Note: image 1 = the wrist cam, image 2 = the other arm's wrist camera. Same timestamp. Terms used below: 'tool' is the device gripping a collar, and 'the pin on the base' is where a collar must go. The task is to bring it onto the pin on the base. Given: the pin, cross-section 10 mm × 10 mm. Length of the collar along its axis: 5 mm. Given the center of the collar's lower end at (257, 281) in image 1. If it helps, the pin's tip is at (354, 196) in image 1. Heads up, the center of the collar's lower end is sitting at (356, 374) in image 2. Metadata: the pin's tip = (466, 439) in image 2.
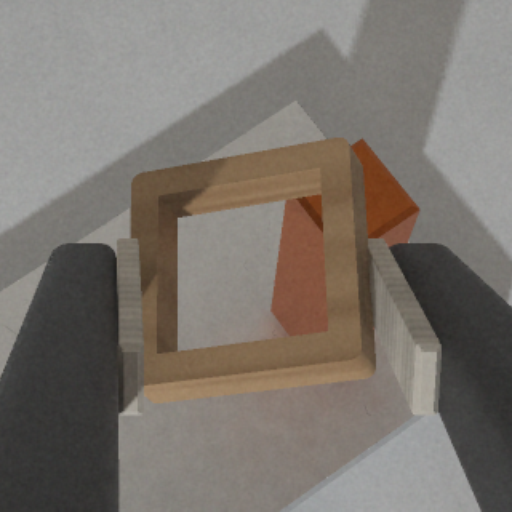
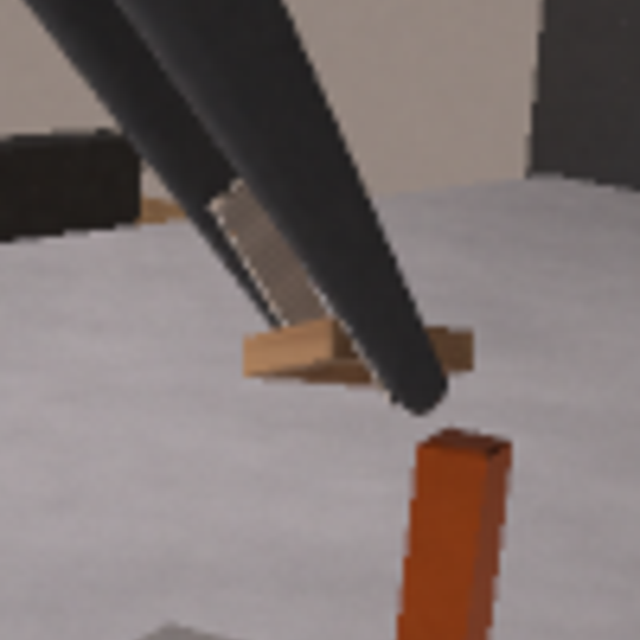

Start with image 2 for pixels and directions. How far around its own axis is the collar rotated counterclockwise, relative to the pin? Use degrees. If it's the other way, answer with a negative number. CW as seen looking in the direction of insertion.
-33

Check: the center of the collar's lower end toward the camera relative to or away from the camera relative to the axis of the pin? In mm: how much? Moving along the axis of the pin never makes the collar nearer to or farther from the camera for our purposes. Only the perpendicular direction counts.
away, 3 mm

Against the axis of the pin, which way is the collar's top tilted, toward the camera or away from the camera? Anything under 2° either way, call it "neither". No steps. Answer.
away

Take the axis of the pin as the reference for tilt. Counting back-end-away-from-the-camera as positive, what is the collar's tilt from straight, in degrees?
20 degrees
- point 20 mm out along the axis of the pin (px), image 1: (373, 121)
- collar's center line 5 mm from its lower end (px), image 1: (240, 261)
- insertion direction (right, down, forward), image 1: [0.06, 0.40, 0.92]
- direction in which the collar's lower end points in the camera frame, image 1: [0.40, 0.46, 0.79]
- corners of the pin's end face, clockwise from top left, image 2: (424, 439), (448, 427), (507, 438), (484, 452)
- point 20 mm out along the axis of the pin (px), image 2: (481, 292)
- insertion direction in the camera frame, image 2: [-0.07, 0.97, 0.22]
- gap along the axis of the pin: 7 mm
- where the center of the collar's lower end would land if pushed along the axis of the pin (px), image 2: (352, 423)
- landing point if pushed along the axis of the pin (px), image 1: (255, 300)
